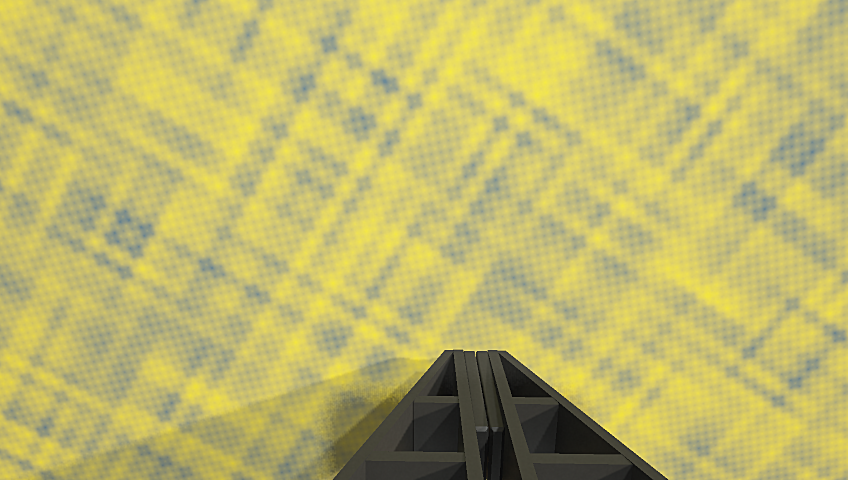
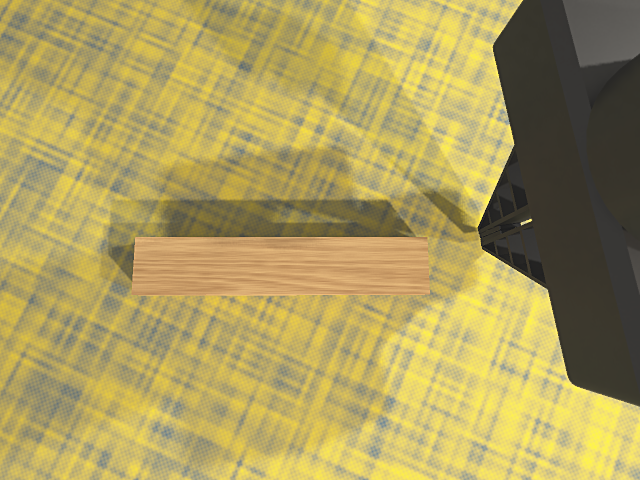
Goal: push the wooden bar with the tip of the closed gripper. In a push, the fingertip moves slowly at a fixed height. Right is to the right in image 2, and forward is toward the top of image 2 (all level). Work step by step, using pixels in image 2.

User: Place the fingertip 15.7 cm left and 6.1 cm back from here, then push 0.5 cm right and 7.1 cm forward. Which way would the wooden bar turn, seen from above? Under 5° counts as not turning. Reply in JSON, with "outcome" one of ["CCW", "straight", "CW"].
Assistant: Center of mass: (282, 266)
Path: (199, 350) to (214, 218)
Looking along the push, its line passes 4.0 cm left of the center of mass.
Pushing on the left turns it clockwise.
Answer: {"outcome": "CW"}
